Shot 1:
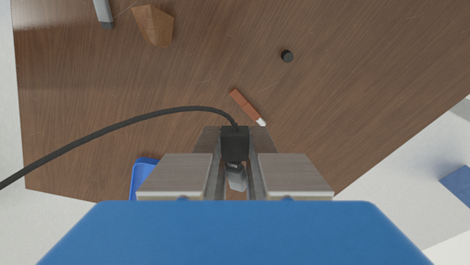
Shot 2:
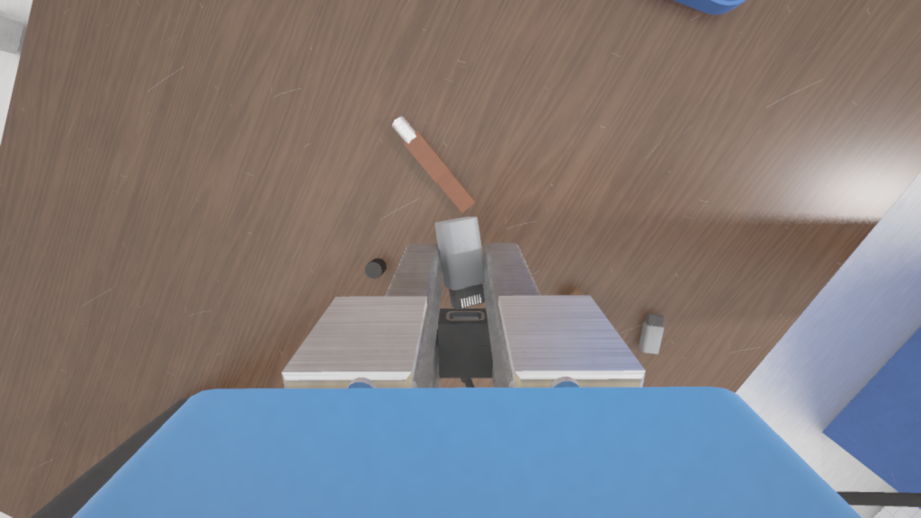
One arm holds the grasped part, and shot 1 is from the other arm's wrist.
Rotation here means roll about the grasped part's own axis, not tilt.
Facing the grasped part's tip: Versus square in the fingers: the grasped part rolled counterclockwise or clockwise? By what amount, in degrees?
clockwise, 25°
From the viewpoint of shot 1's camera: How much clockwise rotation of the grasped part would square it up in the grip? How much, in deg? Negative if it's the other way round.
-25
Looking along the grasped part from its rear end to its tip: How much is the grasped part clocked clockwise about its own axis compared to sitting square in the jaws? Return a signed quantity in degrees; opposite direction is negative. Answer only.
-25
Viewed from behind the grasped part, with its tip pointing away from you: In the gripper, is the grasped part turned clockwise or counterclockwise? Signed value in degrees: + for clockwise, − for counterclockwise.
-25
